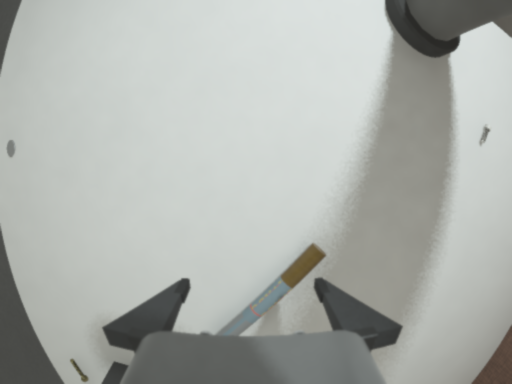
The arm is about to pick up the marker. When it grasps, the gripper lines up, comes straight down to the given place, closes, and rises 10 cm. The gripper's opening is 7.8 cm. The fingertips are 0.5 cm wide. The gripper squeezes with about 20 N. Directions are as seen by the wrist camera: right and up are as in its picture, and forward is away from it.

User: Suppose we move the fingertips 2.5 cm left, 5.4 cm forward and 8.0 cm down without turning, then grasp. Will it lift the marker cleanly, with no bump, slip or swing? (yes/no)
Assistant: no

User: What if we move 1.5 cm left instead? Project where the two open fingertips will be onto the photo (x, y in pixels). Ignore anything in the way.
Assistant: [168, 281] and [291, 283]

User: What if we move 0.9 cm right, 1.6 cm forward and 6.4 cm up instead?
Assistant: [206, 182] and [323, 182]

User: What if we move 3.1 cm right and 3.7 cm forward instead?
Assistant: [241, 267] and [339, 263]

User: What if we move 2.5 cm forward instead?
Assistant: [199, 271] and [306, 270]

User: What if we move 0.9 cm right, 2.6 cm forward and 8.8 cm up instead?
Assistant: [210, 149] and [318, 149]

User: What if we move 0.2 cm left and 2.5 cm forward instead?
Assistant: [196, 271] and [304, 270]

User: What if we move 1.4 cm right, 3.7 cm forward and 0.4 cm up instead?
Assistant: [220, 261] and [320, 259]
